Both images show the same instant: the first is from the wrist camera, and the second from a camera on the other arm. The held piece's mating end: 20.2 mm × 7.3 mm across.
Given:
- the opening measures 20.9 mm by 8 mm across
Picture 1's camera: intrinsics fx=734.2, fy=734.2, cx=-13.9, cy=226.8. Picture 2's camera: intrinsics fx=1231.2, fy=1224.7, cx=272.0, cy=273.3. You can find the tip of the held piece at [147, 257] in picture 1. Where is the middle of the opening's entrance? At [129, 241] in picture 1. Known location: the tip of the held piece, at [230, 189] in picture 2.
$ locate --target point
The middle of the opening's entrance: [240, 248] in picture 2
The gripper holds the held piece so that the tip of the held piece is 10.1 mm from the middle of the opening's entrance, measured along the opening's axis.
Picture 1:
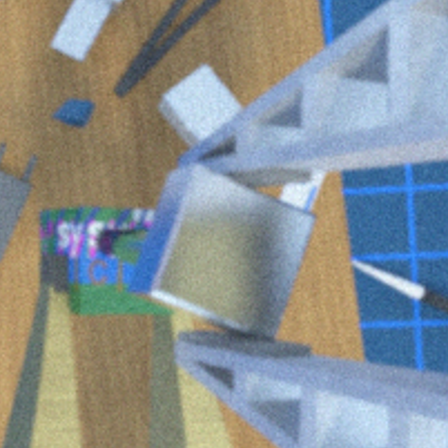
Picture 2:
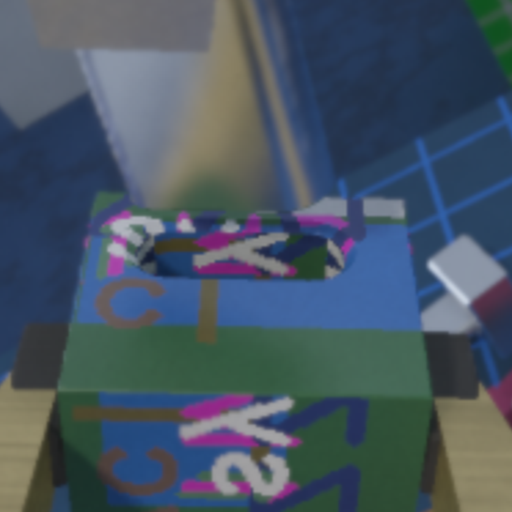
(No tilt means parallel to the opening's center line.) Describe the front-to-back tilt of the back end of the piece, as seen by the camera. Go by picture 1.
Leaning toward the camera
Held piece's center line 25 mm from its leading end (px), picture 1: [185, 255]
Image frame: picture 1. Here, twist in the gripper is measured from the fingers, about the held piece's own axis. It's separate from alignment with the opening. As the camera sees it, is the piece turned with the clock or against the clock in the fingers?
with
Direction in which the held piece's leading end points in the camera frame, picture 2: [0.23, 0.77, 0.59]
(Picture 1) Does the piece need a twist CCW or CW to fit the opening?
It needs a 20° twist CCW.
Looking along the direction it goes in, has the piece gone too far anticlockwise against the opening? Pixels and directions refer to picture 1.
No
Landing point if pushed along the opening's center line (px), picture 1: [126, 257]
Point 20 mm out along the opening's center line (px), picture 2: [244, 70]
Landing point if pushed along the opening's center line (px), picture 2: [229, 275]
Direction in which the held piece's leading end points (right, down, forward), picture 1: [-0.14, 0.06, 0.99]
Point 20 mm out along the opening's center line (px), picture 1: [173, 240]
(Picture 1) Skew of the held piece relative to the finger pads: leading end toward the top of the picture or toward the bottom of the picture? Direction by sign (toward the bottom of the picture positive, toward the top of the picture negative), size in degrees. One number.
1
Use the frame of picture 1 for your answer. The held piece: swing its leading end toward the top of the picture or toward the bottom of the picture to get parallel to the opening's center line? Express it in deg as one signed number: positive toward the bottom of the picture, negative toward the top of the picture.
-2
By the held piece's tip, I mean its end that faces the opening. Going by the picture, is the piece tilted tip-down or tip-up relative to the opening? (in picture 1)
tip-down
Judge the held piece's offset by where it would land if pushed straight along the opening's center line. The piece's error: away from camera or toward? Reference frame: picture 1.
Toward the camera.
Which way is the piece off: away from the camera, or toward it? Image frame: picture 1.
toward
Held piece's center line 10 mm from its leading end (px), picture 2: [201, 95]
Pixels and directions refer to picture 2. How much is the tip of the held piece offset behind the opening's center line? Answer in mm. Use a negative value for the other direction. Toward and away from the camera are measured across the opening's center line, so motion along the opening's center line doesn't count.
-4
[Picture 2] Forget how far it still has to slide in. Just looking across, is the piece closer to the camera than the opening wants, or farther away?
closer
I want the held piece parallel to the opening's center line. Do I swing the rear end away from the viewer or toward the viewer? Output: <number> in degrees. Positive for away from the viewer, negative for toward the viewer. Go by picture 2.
-2
